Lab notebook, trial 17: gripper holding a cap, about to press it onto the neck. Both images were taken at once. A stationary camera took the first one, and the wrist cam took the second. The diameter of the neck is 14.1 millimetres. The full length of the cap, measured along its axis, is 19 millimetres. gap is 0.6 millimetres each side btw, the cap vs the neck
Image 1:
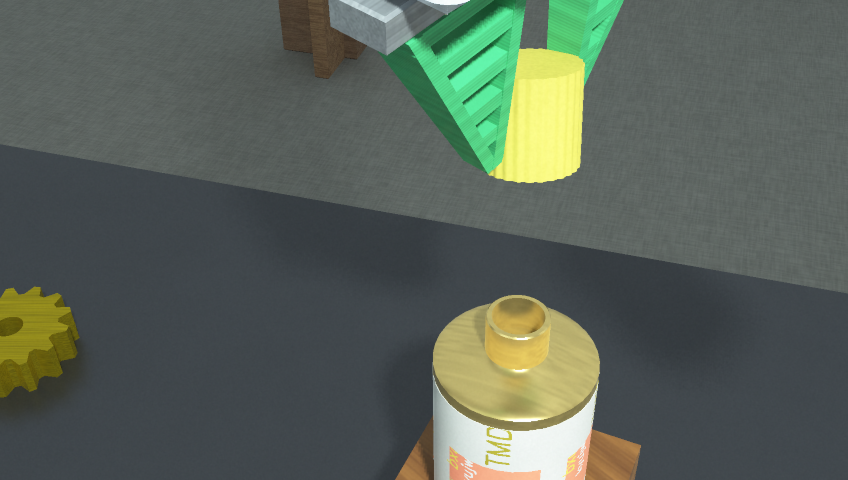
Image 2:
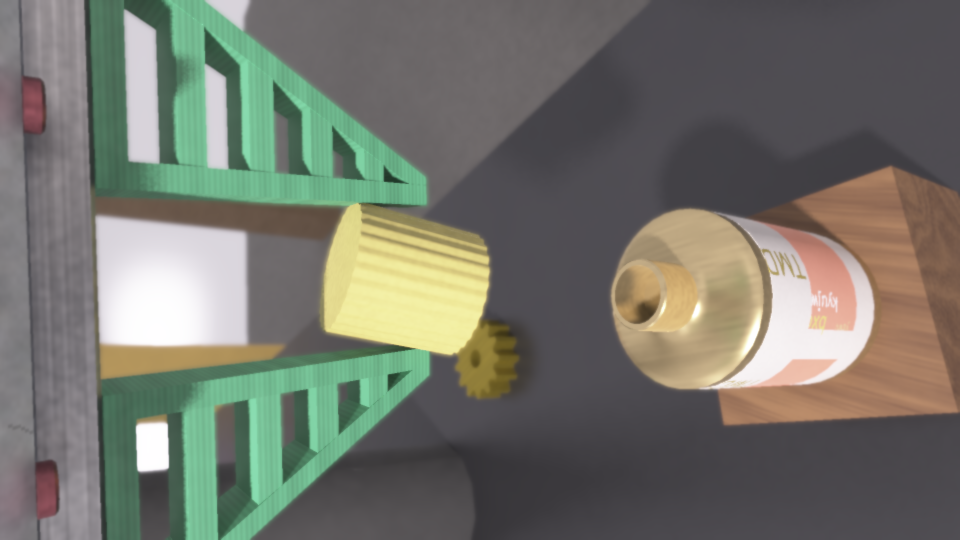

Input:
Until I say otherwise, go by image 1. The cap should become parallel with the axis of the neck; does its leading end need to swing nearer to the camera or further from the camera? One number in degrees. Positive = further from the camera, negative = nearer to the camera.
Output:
12
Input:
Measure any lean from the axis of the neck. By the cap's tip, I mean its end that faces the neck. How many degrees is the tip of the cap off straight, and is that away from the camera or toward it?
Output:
12°, toward the camera
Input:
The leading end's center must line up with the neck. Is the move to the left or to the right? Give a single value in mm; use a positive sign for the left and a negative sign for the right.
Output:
0.1
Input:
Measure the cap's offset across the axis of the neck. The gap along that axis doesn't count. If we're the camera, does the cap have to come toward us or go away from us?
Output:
away from us
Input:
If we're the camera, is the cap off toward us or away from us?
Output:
toward us
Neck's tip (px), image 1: (518, 315)
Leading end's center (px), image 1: (528, 162)
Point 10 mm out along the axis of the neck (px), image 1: (520, 280)
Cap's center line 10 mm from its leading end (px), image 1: (529, 111)
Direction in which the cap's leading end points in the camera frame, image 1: [0.03, 0.89, 0.45]
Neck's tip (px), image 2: (636, 294)
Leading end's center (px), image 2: (459, 293)
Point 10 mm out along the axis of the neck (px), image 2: (600, 291)
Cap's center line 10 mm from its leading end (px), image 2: (399, 279)
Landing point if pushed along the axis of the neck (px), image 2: (642, 306)
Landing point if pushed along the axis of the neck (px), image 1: (518, 324)
